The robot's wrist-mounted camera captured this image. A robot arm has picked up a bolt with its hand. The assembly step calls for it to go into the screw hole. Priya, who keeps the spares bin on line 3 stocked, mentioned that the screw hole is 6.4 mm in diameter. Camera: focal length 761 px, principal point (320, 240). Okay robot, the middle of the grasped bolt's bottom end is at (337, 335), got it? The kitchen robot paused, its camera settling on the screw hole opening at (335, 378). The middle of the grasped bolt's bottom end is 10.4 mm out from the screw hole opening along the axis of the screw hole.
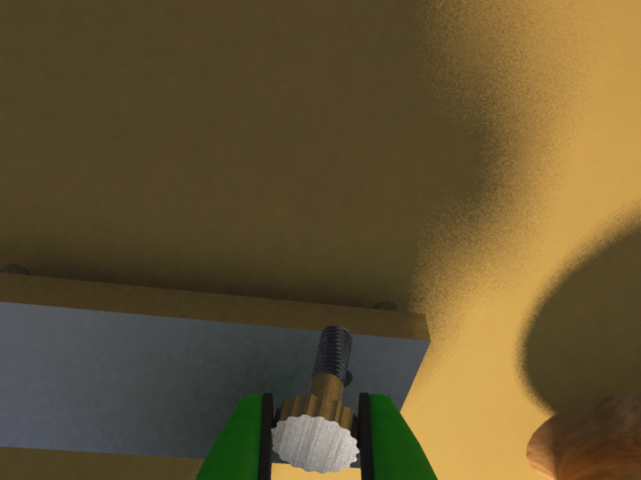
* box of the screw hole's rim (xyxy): [318, 367, 352, 389]
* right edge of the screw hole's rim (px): (352, 377)
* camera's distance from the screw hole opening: 14.1 cm
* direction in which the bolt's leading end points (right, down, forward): [0.16, -0.60, 0.78]
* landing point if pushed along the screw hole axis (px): (332, 287)
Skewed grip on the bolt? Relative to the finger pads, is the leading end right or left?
right
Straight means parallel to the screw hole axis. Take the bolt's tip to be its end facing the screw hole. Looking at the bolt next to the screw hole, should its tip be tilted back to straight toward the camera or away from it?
Its tip should be tilted back toward the camera.
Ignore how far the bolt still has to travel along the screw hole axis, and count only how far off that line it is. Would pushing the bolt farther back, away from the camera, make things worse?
No
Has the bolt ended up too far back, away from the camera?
No
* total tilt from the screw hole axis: 13.3°
